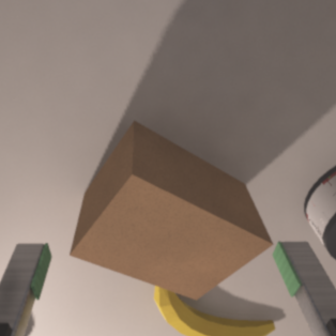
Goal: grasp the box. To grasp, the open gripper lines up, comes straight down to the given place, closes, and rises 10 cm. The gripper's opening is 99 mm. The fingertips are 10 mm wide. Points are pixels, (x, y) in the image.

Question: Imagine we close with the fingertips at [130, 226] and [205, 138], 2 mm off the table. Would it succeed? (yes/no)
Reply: yes
